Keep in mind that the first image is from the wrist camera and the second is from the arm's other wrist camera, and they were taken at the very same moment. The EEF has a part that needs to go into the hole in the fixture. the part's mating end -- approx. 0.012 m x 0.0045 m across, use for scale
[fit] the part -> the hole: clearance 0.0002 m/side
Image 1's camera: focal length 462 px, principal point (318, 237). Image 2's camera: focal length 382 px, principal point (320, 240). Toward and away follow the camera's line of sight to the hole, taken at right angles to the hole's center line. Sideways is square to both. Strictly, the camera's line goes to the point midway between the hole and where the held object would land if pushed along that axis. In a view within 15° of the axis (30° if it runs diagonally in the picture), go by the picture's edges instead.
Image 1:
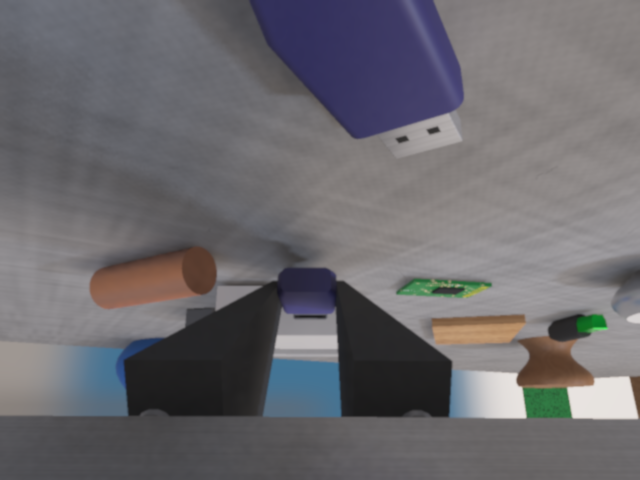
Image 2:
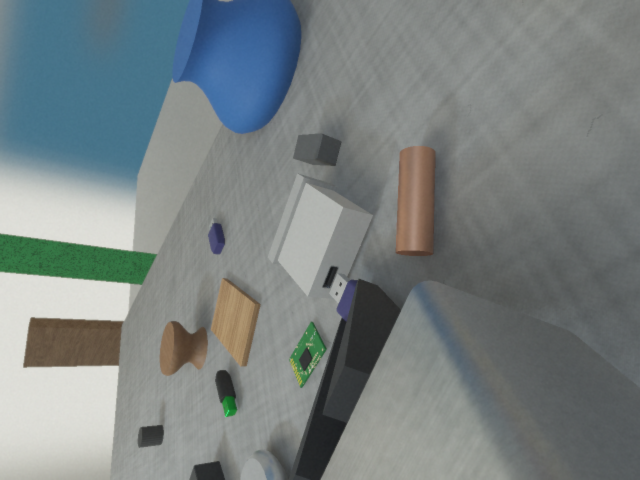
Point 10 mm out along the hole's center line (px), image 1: (309, 306)
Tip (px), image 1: (310, 308)
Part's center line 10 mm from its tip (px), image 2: (346, 293)
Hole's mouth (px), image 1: (310, 312)
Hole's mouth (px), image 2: (330, 277)
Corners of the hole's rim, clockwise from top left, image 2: (330, 266), (338, 267), (329, 288), (322, 287)
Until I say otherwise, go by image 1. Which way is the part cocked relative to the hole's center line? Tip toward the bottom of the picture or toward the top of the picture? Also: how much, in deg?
Down, 0.2 degrees
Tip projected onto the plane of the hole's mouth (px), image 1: (310, 312)
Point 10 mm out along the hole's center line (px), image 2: (340, 286)
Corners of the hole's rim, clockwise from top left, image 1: (294, 305), (326, 305), (326, 318), (294, 318)
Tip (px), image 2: (336, 283)
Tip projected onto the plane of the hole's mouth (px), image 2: (330, 277)
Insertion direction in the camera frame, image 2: [-0.46, -0.40, 0.79]
